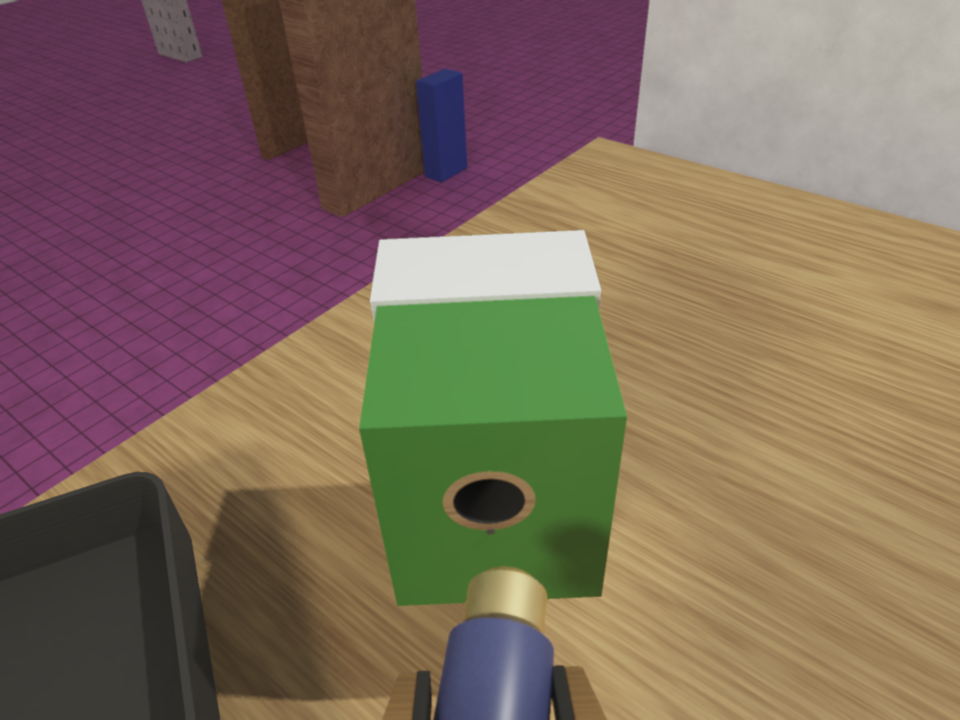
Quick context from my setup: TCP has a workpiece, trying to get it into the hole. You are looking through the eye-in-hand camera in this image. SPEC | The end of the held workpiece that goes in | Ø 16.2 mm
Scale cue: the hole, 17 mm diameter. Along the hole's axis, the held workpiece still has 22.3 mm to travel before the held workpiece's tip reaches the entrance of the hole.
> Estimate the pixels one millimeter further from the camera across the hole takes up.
2.7
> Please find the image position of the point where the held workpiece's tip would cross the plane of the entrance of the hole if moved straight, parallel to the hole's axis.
(503, 496)
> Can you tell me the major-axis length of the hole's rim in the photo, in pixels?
72 px
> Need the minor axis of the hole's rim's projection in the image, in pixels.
45 px
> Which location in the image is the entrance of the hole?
(489, 502)
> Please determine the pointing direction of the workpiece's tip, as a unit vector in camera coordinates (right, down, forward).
[0.14, -0.64, 0.75]
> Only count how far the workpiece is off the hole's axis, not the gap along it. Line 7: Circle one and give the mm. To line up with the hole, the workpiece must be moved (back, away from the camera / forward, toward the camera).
Back, away from the camera, 1.6 mm
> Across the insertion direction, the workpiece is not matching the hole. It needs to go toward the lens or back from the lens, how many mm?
Back from the lens, 1.6 mm.
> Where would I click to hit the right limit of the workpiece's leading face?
(535, 585)
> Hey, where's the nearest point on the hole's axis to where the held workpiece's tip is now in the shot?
(493, 587)
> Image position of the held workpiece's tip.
(508, 582)
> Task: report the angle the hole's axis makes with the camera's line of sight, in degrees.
52 deg
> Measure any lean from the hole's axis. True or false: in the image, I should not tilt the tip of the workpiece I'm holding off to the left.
False
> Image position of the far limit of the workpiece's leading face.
(509, 597)
